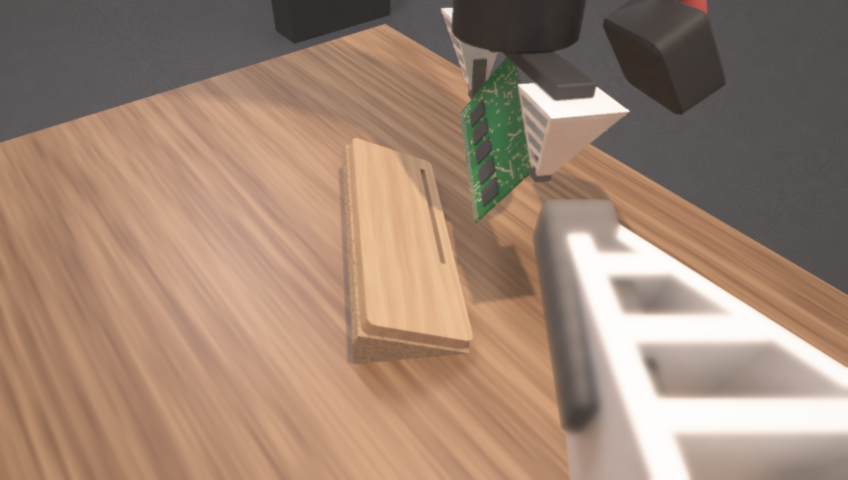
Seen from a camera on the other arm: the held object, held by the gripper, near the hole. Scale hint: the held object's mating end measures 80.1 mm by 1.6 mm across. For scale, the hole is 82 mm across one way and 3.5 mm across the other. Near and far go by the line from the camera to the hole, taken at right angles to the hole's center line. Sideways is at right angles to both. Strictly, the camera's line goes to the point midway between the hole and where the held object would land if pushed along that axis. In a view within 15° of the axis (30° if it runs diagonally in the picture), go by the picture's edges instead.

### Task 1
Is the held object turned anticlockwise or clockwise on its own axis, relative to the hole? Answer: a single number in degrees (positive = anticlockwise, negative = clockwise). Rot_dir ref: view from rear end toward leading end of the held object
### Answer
0

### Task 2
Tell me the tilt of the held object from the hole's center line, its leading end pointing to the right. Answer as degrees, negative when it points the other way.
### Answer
-7

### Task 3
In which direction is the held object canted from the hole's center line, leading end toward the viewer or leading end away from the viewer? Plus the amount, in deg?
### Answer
away, 8°

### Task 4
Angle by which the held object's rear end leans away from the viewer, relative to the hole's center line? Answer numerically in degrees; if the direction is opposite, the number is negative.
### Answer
-8
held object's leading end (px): [467, 164]
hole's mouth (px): [431, 212]
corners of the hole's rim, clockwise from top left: [420, 168], [424, 169], [446, 264], [440, 263]
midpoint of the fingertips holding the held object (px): [503, 132]
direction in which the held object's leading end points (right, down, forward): [-0.50, 0.50, 0.70]
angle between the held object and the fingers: 34°
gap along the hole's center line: 39.0 mm
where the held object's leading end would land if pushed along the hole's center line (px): [434, 212]
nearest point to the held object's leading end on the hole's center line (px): [464, 163]
